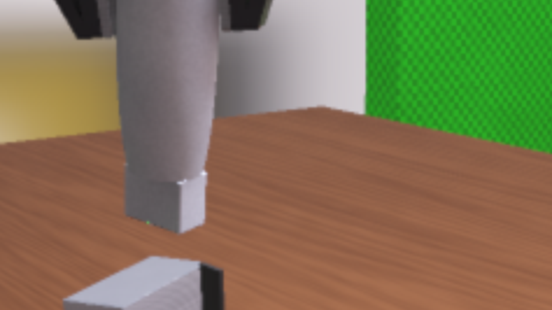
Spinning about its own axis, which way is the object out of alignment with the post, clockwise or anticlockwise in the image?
It's out anticlockwise.

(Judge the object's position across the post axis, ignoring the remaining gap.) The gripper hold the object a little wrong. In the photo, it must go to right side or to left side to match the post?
Right side

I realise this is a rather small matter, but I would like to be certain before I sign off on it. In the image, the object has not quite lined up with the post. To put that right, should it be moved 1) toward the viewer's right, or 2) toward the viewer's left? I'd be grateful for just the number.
1

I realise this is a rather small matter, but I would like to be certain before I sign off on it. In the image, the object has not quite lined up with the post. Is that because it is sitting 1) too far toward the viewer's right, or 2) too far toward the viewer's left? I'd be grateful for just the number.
2

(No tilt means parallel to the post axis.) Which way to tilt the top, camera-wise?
Away from the camera.

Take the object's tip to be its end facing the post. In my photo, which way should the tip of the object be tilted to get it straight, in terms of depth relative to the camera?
Toward the camera

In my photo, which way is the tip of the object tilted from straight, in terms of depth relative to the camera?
Away from the camera

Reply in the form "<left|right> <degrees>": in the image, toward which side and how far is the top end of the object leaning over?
right 4.4

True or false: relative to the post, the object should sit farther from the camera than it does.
False
